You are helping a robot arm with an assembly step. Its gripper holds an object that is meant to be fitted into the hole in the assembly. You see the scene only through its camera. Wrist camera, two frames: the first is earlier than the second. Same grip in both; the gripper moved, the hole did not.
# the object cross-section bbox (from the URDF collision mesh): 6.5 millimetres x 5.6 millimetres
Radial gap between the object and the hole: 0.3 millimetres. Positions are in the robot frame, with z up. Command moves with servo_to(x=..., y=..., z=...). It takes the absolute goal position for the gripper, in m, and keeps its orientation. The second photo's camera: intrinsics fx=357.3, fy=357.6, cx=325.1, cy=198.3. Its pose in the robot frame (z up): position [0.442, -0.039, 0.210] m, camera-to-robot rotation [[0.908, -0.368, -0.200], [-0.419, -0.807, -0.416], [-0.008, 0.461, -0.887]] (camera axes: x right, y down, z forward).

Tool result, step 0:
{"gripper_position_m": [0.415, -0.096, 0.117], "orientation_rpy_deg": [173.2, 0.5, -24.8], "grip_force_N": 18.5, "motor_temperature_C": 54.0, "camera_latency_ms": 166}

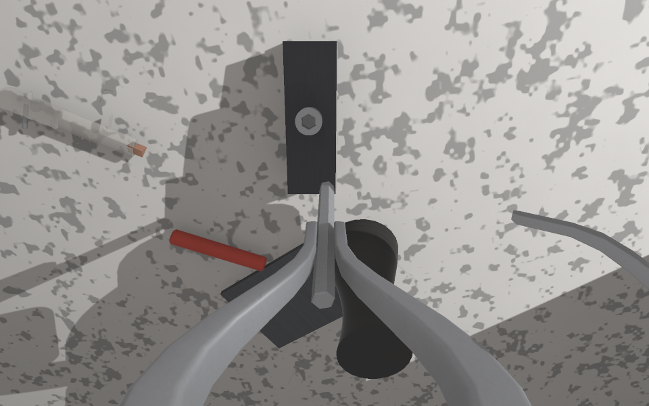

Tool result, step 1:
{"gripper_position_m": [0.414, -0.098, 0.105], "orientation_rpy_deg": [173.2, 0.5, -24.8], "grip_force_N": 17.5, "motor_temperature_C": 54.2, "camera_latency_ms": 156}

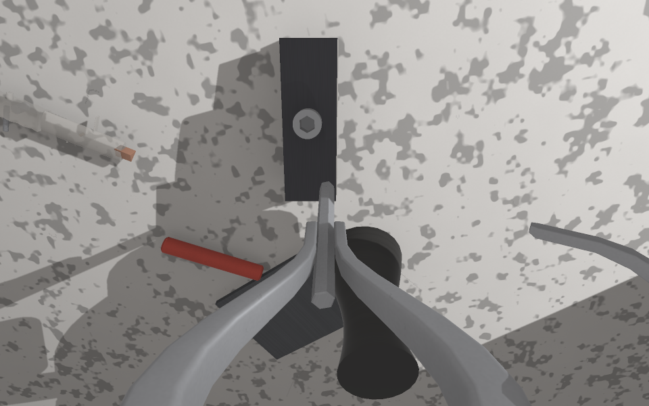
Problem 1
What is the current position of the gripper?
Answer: [0.414, -0.098, 0.105]

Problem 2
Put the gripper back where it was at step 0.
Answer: servo_to(x=0.415, y=-0.096, z=0.117)

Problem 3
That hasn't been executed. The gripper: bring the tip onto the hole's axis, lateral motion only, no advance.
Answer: servo_to(x=0.418, y=-0.070, z=0.100)

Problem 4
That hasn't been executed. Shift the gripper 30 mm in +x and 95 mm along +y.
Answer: servo_to(x=0.444, y=-0.003, z=0.105)
